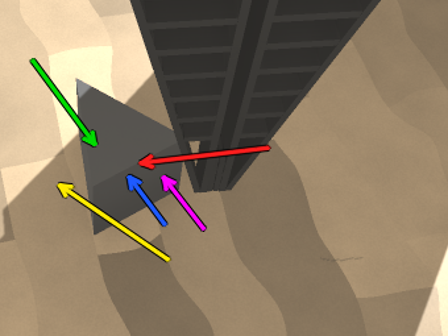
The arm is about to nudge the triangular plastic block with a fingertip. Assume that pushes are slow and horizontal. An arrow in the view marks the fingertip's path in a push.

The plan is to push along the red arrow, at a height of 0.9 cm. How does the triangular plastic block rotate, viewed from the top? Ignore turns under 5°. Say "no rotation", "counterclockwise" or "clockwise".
clockwise
